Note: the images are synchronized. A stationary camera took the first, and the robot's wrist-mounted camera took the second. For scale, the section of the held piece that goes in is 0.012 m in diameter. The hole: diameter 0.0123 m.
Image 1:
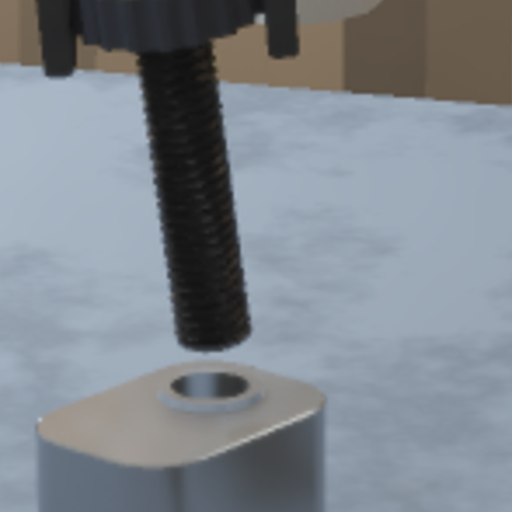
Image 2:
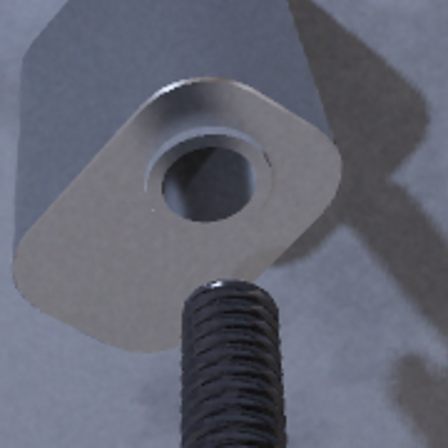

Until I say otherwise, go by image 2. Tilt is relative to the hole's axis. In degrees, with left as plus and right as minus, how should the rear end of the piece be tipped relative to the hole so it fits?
-7°
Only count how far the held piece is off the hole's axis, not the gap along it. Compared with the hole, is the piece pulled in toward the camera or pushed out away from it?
Pushed out
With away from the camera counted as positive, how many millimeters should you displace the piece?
-9.2 mm
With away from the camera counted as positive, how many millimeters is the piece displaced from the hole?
9.2 mm
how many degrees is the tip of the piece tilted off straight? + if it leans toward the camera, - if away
+4°
